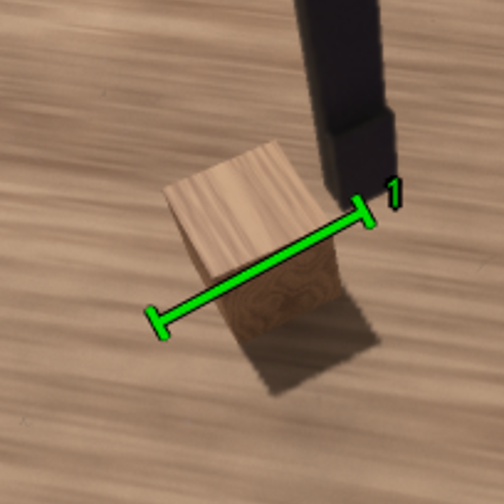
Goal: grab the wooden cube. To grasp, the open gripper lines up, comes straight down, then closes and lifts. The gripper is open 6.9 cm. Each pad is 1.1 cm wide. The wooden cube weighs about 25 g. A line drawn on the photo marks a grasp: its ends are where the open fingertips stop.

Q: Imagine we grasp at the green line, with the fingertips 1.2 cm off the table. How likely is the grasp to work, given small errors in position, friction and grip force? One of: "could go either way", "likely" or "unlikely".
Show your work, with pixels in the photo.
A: Open fingertips: (157, 323) and (363, 211)
Way in: clear.
The fingers overlap it by 2.2 cm from their tips.
Width at the pads: 3.4 cm
Once gripped, the pads press on it head-on.
Weight: about 25 g
Center of mass: (256, 244), 0.4 cm horizontally from the middle of where it's gripped
The pads can hold that.
Answer: likely
